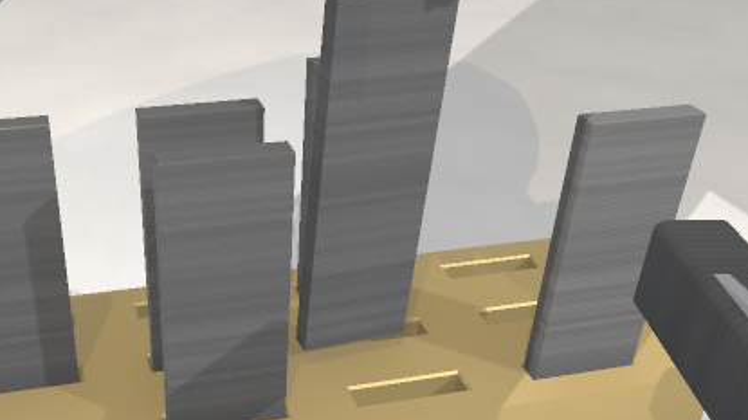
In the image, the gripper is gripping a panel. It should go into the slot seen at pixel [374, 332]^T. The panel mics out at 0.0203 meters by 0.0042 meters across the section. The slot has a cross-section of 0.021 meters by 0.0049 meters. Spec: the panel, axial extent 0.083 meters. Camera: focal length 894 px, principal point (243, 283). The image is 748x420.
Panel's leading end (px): (349, 336)
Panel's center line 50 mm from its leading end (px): (382, 81)
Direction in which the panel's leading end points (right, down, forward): [-0.04, 0.83, 0.55]
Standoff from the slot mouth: 4.4 mm
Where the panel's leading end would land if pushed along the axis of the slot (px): (348, 355)
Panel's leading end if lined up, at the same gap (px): (376, 313)
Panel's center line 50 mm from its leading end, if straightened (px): (371, 79)
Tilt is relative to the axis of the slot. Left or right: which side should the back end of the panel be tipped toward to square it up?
Left
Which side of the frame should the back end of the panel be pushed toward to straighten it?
Left
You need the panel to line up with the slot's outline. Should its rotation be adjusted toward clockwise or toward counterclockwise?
It should be adjusted toward clockwise.
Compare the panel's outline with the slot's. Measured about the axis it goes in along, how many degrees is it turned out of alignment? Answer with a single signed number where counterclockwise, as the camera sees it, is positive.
+6.6 degrees
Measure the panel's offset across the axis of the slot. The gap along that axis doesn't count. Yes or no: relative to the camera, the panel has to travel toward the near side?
No
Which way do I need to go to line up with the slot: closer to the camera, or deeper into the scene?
Deeper into the scene.
